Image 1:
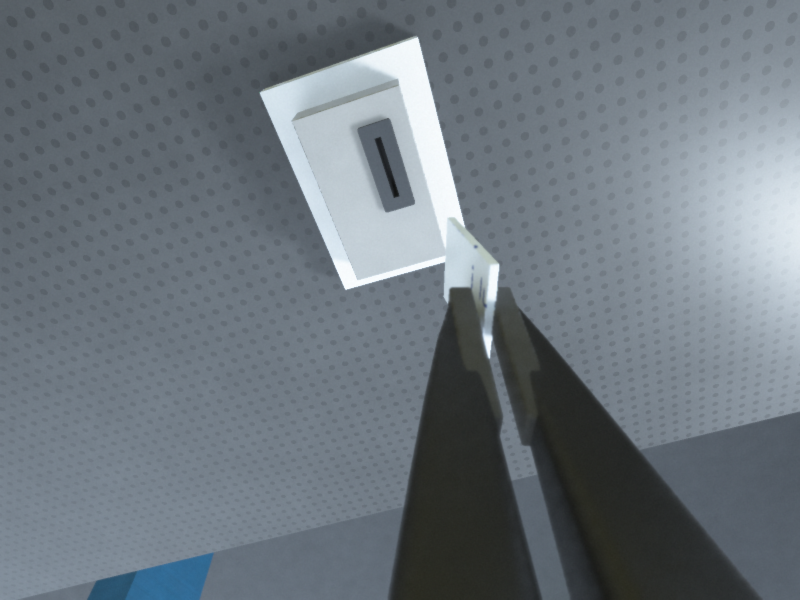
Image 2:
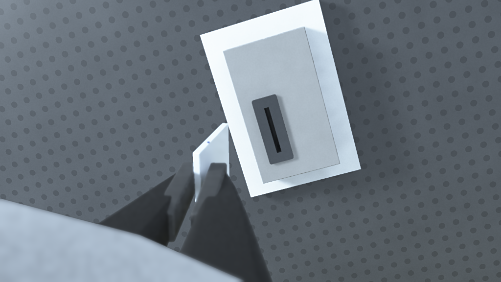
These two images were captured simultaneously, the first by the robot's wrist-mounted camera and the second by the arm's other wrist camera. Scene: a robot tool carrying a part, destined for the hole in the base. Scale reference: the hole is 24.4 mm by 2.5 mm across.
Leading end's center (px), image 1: [448, 258]
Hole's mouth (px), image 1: [387, 168]
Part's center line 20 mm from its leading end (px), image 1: [471, 290]
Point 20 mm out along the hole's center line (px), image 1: [387, 185]
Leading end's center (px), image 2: [226, 154]
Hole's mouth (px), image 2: [272, 130]
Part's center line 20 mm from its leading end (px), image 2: [209, 174]
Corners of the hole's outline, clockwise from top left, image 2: [263, 108], [268, 106], [281, 151], [277, 153]
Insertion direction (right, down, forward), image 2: [0.06, -0.25, 0.97]
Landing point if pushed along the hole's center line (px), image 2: [240, 119]
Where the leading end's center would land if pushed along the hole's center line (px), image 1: [429, 182]
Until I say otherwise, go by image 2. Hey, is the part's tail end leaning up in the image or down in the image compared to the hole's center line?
Down
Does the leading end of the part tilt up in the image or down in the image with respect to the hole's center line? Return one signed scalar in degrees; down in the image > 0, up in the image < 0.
-4
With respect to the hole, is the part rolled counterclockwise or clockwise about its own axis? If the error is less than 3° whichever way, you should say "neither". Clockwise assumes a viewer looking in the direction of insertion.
Clockwise
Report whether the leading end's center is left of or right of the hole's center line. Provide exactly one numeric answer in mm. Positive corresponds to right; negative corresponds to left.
-16
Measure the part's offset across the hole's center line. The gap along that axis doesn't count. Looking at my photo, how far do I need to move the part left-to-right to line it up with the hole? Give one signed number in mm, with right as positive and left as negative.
+16 mm
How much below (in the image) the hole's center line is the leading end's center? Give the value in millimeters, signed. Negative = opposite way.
-6
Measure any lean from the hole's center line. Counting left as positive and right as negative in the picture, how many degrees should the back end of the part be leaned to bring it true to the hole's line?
-9°
